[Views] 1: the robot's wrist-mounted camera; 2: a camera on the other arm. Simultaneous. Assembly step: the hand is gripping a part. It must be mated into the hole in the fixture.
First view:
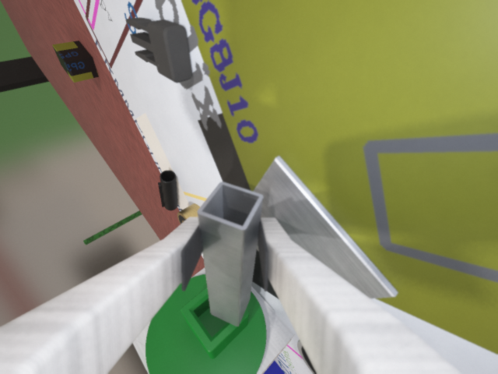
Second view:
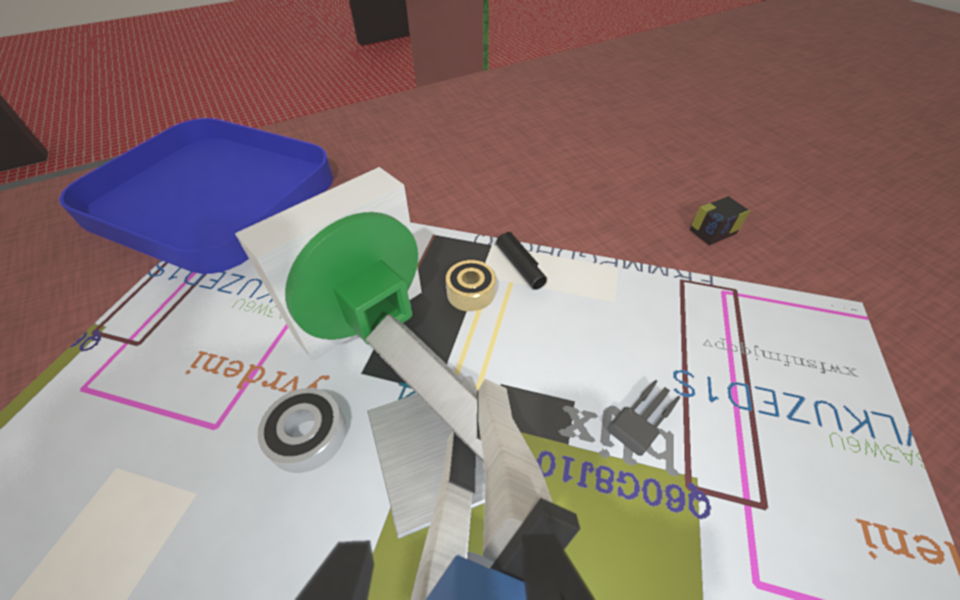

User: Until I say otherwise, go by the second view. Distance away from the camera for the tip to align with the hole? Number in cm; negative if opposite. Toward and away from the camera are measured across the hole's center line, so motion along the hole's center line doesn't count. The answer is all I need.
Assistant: -0.72
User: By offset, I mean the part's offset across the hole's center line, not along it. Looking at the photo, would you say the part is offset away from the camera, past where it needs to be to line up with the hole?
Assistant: Yes
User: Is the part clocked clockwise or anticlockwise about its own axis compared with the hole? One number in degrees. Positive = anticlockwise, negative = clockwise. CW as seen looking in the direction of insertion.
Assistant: 25
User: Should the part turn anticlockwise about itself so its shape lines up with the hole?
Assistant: no
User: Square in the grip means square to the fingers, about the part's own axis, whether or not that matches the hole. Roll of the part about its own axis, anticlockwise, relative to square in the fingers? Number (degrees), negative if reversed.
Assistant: -23
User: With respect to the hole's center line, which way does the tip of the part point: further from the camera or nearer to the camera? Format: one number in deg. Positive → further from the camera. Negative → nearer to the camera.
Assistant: -3
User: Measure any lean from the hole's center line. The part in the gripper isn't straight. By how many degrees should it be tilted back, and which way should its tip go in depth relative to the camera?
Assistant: 3°, tip away from the camera
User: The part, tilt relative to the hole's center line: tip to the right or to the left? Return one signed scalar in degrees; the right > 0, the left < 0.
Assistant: -1
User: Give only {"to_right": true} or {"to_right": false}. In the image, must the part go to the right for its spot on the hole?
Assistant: {"to_right": true}
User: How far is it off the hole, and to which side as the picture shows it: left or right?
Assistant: 7.7 mm to the left
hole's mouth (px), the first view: (215, 311)
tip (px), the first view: (230, 305)
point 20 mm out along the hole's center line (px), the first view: (212, 300)
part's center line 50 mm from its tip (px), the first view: (231, 265)
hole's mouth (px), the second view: (386, 313)
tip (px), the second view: (385, 331)
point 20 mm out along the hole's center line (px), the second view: (407, 334)
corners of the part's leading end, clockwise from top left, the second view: (388, 313), (404, 324), (381, 349), (364, 340)
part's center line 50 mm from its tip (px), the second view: (442, 388)
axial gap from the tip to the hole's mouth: 0.36 cm
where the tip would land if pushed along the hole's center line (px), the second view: (381, 328)
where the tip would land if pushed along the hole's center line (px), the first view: (230, 307)
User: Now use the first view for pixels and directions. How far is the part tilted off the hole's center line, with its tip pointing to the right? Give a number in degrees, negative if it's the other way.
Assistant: -2
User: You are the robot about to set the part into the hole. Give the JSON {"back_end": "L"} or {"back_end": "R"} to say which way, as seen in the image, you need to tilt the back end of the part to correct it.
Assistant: {"back_end": "L"}
